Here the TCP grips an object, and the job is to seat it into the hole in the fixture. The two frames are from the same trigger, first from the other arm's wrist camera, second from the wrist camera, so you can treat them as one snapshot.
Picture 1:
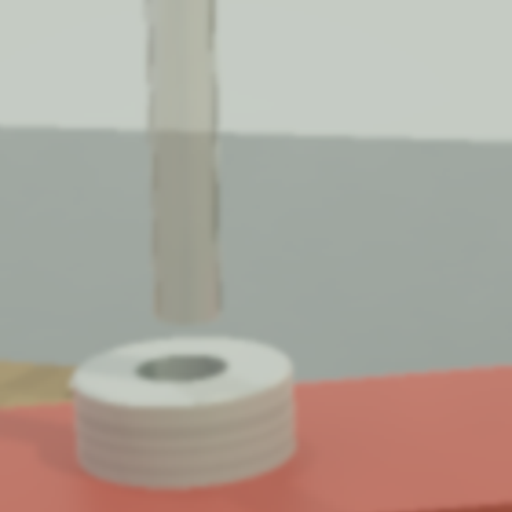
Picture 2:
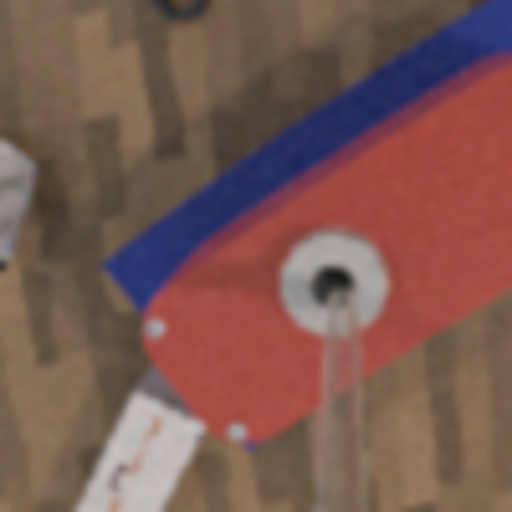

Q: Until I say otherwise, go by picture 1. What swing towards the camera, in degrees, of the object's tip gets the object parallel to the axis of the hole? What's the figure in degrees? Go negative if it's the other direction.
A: 3

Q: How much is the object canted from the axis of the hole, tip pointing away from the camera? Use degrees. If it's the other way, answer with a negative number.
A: 3

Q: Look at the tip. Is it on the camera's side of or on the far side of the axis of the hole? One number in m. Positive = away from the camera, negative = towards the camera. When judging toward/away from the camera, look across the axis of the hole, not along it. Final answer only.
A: -0.0029

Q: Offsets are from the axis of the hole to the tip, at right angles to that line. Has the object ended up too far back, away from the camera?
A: No

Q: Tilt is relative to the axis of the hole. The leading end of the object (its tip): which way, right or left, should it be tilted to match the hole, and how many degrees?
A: Right, 2°

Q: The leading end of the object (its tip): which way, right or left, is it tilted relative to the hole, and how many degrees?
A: Left, 2°
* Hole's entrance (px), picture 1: (181, 368)
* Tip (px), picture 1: (187, 314)
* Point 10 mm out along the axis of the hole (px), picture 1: (175, 268)
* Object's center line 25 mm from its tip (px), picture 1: (181, 53)
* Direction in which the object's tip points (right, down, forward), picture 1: [0.02, 0.94, 0.35]
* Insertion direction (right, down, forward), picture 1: [0.06, 0.95, 0.31]
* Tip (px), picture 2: (342, 304)
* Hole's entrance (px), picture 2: (333, 286)
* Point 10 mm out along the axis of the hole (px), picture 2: (329, 299)
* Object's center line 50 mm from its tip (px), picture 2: (342, 392)
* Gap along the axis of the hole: 0.0062 m
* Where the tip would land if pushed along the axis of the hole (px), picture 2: (344, 296)
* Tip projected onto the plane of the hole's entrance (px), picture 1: (191, 376)
